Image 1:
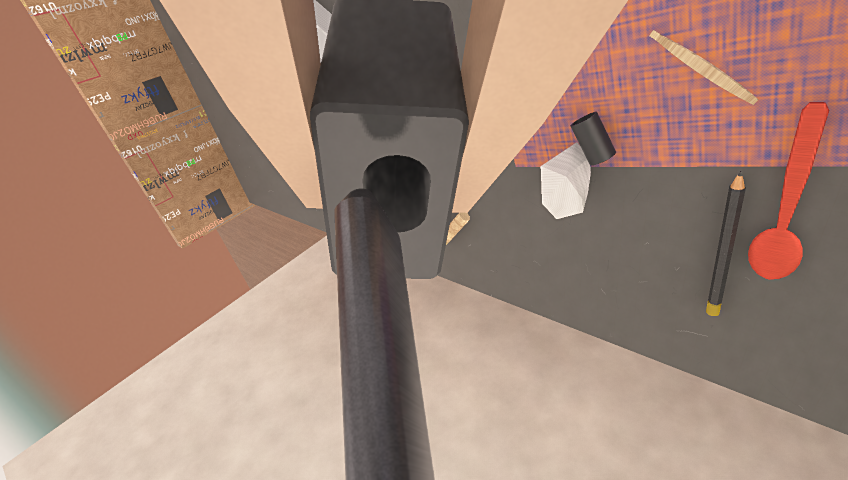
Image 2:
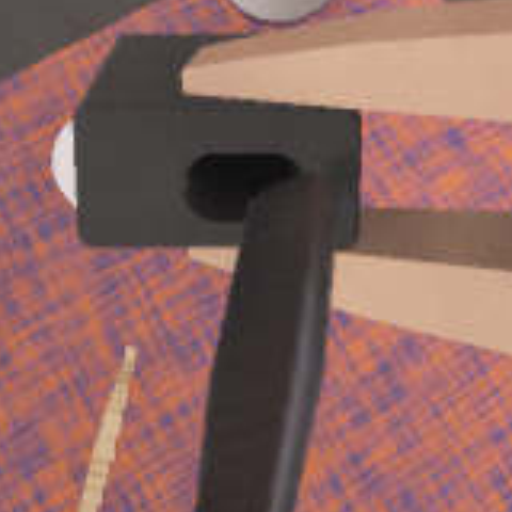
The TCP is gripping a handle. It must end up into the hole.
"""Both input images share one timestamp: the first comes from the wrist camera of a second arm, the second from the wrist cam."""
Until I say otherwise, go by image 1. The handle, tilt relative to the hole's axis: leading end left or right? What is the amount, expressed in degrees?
7.0 degrees left

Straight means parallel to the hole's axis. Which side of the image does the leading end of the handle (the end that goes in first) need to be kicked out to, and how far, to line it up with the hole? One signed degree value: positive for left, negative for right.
-7.0°

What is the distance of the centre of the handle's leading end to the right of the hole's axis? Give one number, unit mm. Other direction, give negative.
-5

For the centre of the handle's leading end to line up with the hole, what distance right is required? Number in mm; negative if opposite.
5

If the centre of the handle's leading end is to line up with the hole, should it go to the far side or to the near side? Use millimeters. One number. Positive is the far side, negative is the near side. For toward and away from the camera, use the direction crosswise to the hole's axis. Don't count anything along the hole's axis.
9

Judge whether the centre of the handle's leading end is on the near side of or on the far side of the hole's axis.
near side

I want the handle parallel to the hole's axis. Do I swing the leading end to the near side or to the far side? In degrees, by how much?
3.7 degrees to the far side

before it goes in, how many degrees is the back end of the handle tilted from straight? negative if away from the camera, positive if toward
-3.7°

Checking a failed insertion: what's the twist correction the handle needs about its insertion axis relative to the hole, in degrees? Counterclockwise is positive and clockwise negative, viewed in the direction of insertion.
-22.4°

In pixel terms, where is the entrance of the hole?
(396, 197)

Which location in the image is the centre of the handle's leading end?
(367, 206)

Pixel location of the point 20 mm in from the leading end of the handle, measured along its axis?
(378, 325)

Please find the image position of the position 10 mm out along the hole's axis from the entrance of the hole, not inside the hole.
(395, 238)

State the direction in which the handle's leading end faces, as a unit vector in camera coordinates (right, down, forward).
[-0.15, -0.81, 0.56]

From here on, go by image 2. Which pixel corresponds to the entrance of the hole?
(244, 187)

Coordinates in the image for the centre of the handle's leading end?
(296, 189)

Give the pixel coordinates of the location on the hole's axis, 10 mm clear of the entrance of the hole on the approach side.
(240, 215)

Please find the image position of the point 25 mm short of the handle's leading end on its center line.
(280, 290)

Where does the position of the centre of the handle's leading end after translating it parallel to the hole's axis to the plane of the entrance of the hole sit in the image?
(297, 160)

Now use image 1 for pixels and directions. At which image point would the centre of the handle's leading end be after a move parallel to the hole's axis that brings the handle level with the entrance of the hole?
(370, 160)

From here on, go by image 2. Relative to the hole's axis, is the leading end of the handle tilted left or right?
right

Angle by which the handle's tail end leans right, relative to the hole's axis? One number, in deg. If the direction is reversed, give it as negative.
-3.1
